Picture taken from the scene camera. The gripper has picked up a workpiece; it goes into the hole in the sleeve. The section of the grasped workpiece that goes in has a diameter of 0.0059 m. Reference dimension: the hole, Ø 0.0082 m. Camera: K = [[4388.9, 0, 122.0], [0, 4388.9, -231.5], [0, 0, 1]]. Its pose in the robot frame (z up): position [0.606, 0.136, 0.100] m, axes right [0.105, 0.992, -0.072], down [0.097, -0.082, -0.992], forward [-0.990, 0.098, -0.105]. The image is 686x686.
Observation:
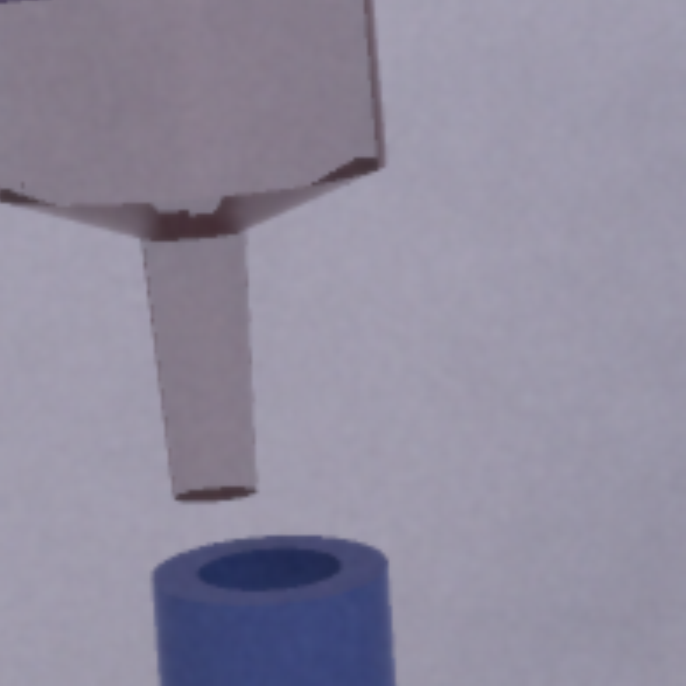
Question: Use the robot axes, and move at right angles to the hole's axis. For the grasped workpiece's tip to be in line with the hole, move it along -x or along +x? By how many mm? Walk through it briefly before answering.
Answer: Move right ≈ 2.7 mm, along [0.11, 0.99, 0.00]
Move farther from the camera ≈ 3.8 mm, along [-0.99, 0.11, 0.00]
x: 2.7 × 0.11 + 3.8 × -0.99 = -3.5 mm
Answer: -x, 3.5 mm
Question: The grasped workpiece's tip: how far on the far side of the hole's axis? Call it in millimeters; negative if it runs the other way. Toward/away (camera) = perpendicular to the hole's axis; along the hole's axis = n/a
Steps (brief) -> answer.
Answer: Tip at (215, 494), hole at (269, 569)
Gap along the axis ≈ 5.6 mm
Pushed straight in, it lands at (222, 592)
Its miss has a component of 19.7 px closer to the camera
Scale that way ≈ 5.19 px/mm
Offset = 19.7 / 5.19 = 3.8 mm
Answer: -3.8
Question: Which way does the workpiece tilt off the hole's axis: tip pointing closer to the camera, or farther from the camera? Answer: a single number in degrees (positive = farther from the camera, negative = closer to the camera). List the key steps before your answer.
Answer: If it were straight, the workpiece would be seen about 75° from end-on
It's seen about 81° from end-on
Its top leans 81 - 75 = 6° farther from the camera, so its tip points closer to the camera
Answer: -6
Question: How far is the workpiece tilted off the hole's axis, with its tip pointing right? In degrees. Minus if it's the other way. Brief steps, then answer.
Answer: Tip at (215, 494)
20 mm back along its center line: (184, 134)
If it were straight, that would be at (189, 139)
The difference has a component of 4.8 px left
At about 18.15 px/mm, that's 4.8 / 18.15 = 0.3 mm
Its top leans asin(0.3 / 20) = 1° that way, so its tip points right
Answer: 1
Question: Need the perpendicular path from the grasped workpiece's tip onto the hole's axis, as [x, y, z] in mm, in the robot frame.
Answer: [-3.5, 3.1, 0.0]
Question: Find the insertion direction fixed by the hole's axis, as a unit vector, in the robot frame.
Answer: [0.00, 0.00, -1.00]
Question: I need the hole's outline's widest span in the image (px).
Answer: 145 px
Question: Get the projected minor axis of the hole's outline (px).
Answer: 42 px
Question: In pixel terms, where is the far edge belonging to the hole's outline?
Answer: (267, 548)
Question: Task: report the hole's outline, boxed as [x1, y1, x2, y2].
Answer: [197, 548, 342, 590]
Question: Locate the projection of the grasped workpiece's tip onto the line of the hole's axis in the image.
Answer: (262, 473)
